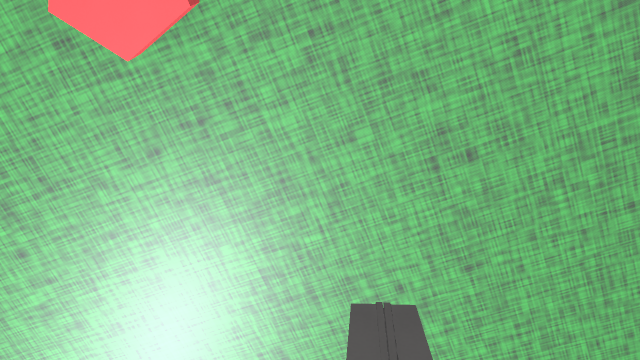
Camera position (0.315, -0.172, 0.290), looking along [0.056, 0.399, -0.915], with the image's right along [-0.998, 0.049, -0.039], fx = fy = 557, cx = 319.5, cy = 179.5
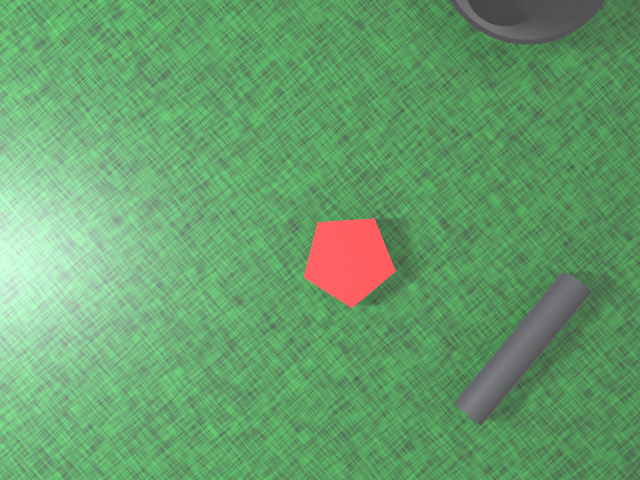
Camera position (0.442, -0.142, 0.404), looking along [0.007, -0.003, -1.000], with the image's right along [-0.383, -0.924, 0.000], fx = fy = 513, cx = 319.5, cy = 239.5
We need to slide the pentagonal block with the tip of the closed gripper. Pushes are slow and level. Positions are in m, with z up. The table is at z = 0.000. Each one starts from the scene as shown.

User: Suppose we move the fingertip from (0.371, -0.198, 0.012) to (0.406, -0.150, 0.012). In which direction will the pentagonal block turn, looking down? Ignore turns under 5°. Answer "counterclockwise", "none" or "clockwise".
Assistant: clockwise

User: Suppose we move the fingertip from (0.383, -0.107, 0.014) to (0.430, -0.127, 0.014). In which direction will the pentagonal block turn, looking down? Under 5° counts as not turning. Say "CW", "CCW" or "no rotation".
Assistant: CW

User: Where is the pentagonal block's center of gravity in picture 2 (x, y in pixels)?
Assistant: (348, 259)

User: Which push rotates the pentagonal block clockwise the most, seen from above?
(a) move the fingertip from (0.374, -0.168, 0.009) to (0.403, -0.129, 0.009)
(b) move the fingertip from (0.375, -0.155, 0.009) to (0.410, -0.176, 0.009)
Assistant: (a)

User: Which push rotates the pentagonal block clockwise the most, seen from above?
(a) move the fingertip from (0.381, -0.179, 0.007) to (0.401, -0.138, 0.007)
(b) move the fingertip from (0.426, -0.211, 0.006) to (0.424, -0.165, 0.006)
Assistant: (a)

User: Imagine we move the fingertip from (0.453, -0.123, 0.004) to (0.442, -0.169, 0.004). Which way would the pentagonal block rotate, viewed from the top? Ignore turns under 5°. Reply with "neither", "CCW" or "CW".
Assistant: CW

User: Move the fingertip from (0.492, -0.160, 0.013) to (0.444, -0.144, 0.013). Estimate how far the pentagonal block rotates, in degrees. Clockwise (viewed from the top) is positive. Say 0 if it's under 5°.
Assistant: -19

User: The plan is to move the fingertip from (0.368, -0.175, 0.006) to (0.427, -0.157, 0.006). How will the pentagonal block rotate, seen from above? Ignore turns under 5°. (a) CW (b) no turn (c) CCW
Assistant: b

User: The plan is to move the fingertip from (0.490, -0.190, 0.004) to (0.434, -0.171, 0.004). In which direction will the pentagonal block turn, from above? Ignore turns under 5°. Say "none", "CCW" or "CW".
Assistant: CW

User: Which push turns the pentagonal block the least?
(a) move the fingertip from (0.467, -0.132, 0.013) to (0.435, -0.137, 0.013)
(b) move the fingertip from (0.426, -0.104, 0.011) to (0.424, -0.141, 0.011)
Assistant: (b)
